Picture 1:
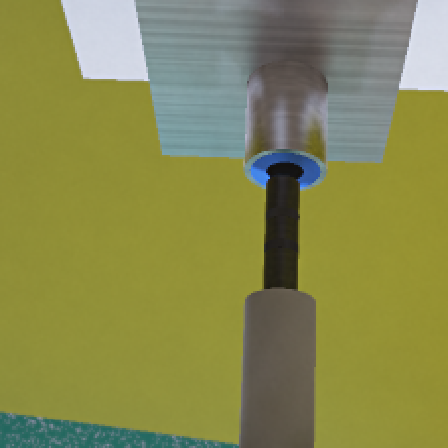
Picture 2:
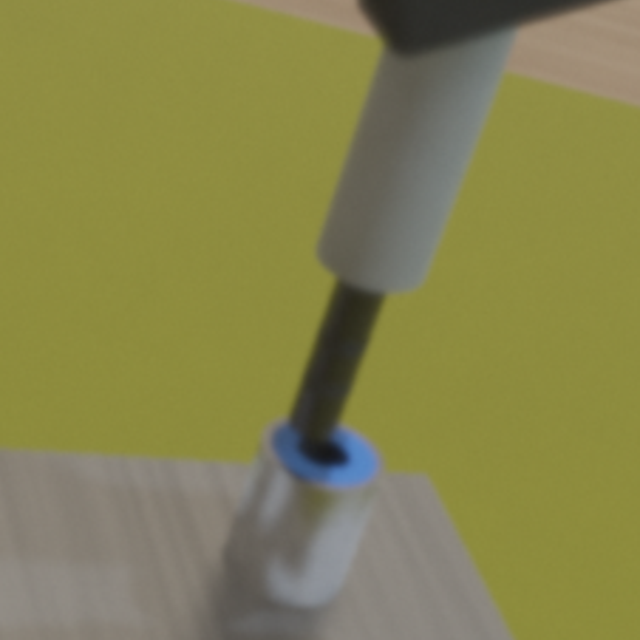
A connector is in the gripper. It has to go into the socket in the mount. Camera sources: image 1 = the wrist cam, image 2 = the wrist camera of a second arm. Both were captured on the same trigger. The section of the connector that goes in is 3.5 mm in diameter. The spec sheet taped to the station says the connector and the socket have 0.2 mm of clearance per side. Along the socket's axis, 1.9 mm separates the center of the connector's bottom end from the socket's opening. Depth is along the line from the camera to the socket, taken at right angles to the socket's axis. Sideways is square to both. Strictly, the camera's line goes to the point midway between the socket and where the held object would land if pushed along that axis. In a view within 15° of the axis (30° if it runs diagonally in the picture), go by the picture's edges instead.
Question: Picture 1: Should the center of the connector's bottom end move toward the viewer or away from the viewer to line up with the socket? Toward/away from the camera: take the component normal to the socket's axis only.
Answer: Away
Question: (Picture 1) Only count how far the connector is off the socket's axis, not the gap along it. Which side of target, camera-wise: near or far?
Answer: Near.
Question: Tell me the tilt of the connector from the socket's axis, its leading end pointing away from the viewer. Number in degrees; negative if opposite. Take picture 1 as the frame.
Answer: 0
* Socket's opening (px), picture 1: (285, 171)
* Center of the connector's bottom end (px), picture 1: (283, 179)
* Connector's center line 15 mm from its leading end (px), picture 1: (280, 311)
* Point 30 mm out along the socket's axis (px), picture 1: (279, 441)
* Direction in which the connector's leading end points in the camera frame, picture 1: [0.02, -0.95, 0.31]
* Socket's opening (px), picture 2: (323, 452)
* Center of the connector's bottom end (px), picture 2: (309, 431)
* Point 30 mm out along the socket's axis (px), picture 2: (463, 68)
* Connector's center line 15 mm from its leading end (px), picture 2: (374, 249)
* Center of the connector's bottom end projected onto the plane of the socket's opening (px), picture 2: (301, 452)
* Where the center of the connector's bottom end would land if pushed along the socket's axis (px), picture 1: (283, 163)
